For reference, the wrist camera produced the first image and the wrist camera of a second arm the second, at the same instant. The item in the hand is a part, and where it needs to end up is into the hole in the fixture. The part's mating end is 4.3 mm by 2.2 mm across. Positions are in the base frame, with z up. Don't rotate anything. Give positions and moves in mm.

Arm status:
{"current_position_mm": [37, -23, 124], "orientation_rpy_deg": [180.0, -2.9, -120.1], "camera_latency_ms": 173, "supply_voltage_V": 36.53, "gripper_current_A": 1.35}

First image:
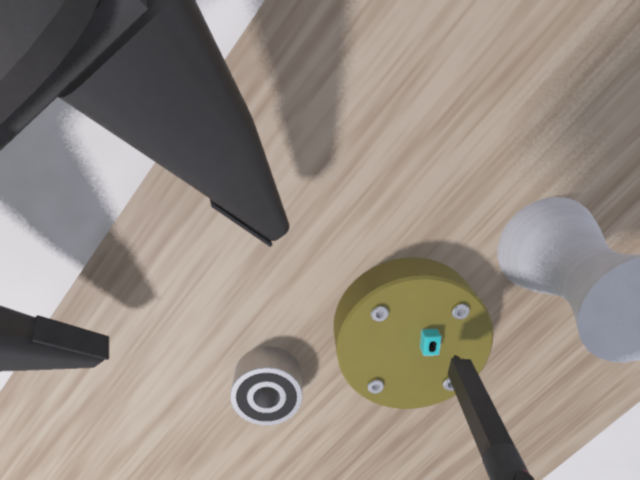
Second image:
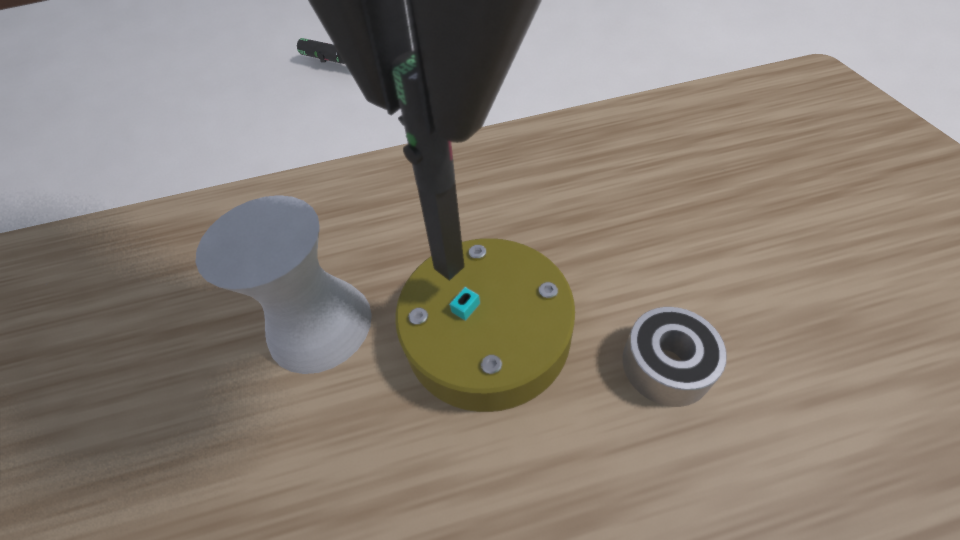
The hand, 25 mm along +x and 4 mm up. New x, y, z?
[62, -23, 128]
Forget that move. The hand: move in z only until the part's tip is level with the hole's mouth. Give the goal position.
[37, -23, 121]
